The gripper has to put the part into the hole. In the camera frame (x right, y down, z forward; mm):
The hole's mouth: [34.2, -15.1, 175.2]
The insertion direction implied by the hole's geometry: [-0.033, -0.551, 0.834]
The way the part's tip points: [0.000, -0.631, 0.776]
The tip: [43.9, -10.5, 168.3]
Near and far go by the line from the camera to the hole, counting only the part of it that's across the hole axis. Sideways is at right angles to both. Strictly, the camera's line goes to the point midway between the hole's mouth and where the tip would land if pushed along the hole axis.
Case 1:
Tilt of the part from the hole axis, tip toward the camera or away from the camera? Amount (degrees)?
toward, 4 degrees
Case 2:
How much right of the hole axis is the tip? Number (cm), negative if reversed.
0.8
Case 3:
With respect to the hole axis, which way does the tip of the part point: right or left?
right
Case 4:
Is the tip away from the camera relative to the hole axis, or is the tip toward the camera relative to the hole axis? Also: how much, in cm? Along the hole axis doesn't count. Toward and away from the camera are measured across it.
away, 0.4 cm
